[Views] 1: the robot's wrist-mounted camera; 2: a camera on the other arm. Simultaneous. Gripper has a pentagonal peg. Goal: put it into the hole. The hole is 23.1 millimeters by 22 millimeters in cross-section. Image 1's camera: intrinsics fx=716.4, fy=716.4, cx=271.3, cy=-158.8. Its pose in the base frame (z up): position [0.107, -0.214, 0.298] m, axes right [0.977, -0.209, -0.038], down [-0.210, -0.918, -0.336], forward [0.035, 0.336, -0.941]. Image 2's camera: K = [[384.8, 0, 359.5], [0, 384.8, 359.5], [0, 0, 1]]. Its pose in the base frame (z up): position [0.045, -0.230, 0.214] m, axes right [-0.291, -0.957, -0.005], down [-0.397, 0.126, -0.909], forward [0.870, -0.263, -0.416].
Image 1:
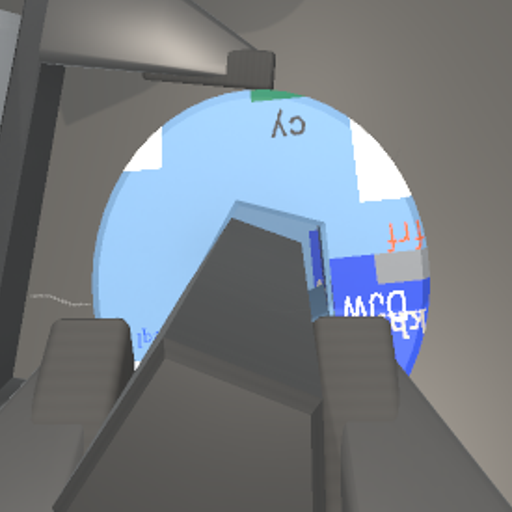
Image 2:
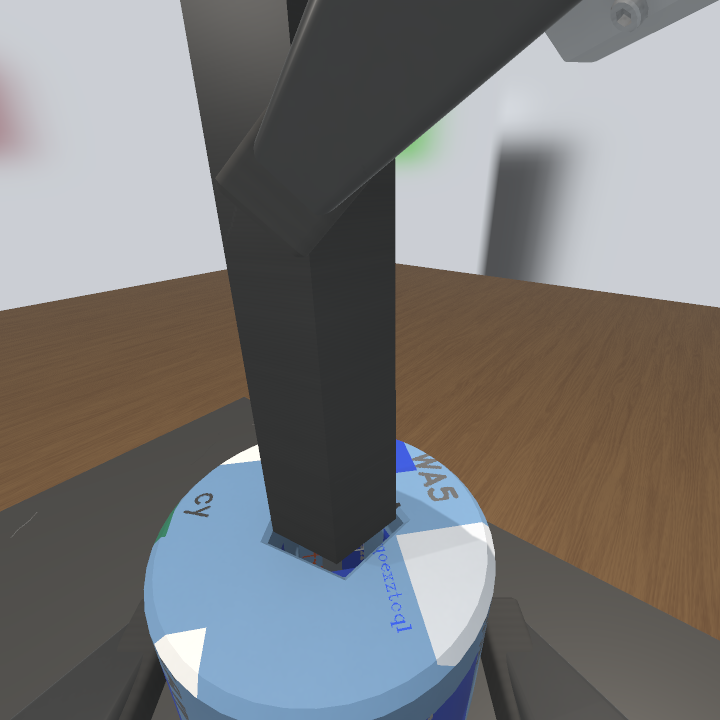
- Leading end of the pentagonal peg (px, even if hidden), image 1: (250, 284)
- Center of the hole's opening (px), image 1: (266, 281)
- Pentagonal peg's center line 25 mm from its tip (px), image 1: (242, 324)
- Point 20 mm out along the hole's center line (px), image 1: (261, 316)
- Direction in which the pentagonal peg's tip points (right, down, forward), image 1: [0.02, 0.37, 0.93]
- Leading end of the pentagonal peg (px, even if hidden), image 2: (334, 514)
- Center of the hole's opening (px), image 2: (334, 512)
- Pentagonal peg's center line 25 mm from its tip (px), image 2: (323, 382)
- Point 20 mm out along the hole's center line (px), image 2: (330, 415)
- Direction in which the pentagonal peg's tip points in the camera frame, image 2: [0.04, 0.92, 0.40]
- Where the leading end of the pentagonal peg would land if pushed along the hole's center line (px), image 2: (335, 523)
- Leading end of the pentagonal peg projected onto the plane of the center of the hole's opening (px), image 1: (251, 281)
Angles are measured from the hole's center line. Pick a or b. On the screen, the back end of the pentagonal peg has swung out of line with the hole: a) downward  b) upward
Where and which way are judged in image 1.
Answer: b
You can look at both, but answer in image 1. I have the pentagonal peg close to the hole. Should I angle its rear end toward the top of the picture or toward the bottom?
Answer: Bottom
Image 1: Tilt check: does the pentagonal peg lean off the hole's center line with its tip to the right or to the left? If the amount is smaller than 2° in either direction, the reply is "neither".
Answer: neither
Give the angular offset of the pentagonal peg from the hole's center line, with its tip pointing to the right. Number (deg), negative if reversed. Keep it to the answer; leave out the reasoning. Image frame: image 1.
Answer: 0
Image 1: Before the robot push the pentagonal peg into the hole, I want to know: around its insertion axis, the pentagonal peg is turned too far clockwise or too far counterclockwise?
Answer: Too far clockwise
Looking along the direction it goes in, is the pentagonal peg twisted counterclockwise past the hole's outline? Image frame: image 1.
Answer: No.
